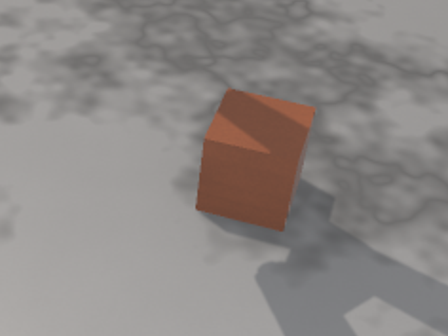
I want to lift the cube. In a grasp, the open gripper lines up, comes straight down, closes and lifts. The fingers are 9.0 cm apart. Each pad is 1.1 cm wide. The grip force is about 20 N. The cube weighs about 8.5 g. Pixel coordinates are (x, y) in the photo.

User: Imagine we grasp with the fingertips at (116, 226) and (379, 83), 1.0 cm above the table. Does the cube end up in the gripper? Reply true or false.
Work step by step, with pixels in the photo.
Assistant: Way in: clear.
The fingers overlap it by 1.1 cm from their tips.
Width at the pads: 2.7 cm
Once gripped, the pads press on it about 5° from head-on.
Weight: about 8.5 g
Center of mass: (255, 159), 0.3 cm horizontally from the middle of where it's gripped
The pads can hold that.
Answer: true
